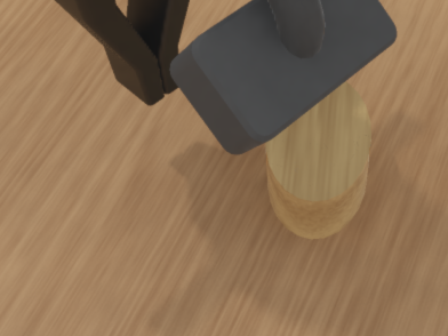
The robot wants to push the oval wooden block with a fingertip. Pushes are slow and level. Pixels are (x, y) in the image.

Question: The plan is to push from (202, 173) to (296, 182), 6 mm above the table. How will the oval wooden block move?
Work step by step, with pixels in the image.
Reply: In the image, it goes mostly right.
The center of mass is at (318, 154). Projected to the push's height, it's at (317, 165).
The push's line passes below the center of mass.
Pushing right, below the center of mass, turns it counterclockwise.
Answer: It slides, and turns counterclockwise by about 30° (seen from above).
